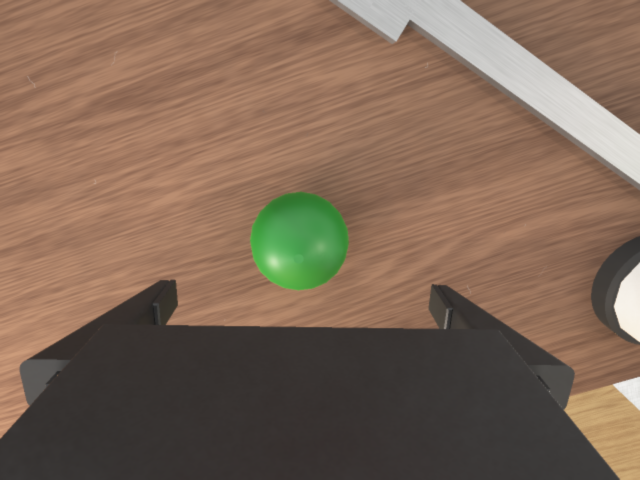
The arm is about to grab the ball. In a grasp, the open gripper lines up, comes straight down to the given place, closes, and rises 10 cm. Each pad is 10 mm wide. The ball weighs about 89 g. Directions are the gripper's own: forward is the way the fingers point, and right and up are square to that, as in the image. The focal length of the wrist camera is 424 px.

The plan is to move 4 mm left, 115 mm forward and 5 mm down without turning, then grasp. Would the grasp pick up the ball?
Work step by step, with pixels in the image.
Open fingertips: (225, 218) and (373, 221)
Their height above the table: 47 mm
Way in: clear.
The fingers overlap it by 16 mm from their tips.
They meet a corner or a slope.
That's too steep for friction to hold.
Answer: No.

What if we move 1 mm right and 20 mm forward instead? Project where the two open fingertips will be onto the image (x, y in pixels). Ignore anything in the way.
(194, 271) and (419, 275)

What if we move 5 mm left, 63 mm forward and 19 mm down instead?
(206, 271) and (384, 275)

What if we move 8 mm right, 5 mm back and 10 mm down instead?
(198, 323) and (452, 327)
